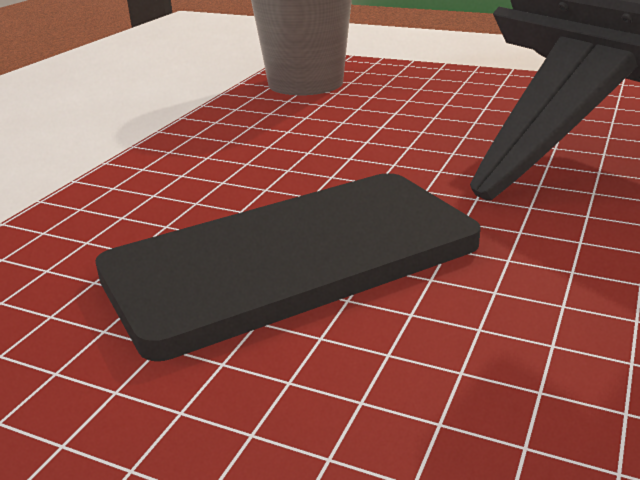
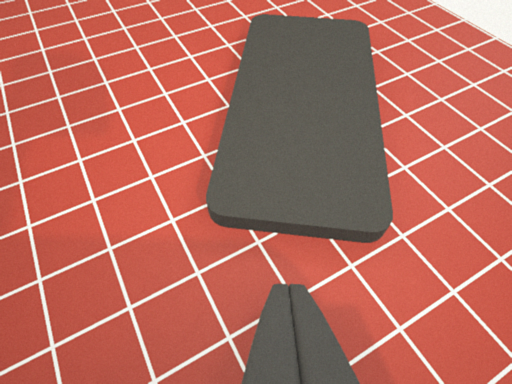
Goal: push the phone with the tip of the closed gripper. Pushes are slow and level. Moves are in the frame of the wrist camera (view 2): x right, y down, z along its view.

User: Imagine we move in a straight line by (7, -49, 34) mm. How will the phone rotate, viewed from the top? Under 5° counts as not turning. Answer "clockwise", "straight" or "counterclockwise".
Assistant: straight

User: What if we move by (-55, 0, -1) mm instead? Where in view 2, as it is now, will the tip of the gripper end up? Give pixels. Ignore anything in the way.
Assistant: (118, 292)

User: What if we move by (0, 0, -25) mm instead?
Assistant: (297, 320)
